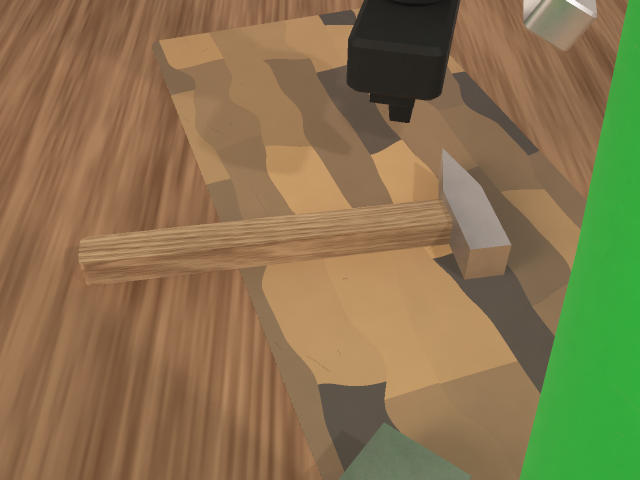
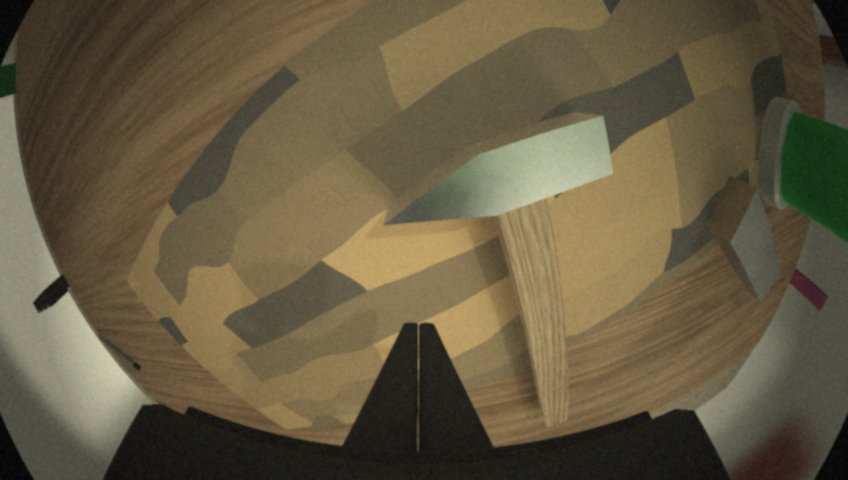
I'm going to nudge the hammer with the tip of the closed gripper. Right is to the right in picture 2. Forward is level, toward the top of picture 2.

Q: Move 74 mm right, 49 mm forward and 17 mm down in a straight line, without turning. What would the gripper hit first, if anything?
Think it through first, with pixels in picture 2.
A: Path of the gripper's tip: (418, 334) to (632, 176)
Height above the table: 47 mm to 30 mm
Nothing is in the way.
Answer: Nothing
